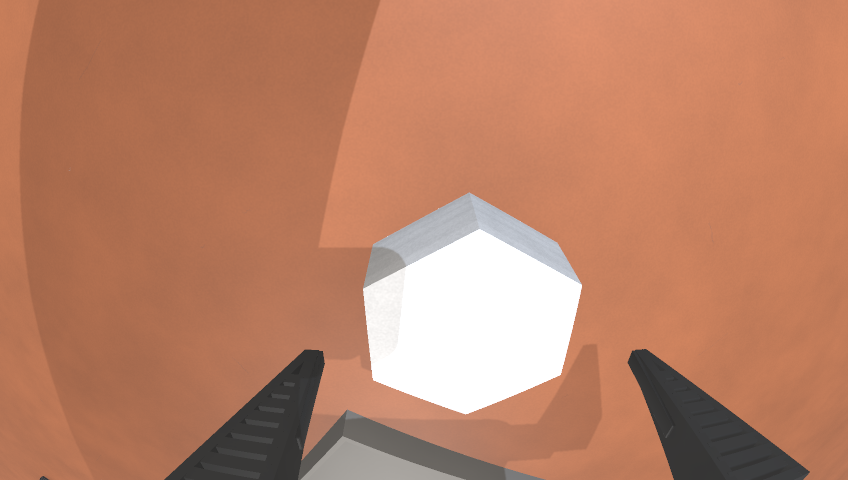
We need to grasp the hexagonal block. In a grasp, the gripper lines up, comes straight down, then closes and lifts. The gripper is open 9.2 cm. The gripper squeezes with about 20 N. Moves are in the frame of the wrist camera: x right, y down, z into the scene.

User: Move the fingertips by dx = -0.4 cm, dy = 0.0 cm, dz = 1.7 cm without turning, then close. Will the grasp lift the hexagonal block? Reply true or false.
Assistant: true
